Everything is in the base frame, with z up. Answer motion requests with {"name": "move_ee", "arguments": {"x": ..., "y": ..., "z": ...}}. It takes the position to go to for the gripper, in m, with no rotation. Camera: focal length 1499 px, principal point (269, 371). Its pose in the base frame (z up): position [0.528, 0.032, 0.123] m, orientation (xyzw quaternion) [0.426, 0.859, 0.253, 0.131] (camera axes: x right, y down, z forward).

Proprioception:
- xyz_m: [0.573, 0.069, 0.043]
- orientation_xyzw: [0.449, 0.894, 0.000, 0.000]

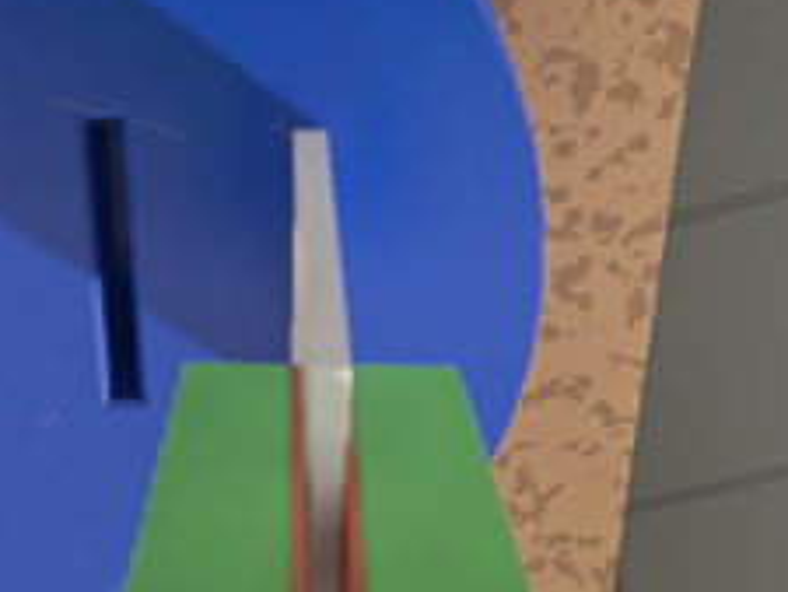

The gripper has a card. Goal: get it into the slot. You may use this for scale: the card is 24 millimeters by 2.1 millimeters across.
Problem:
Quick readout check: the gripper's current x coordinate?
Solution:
0.573 m

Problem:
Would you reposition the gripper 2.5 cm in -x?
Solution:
{"name": "move_ee", "arguments": {"x": 0.548, "y": 0.069, "z": 0.043}}

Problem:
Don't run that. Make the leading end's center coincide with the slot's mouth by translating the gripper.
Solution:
{"name": "move_ee", "arguments": {"x": 0.582, "y": 0.057, "z": 0.043}}
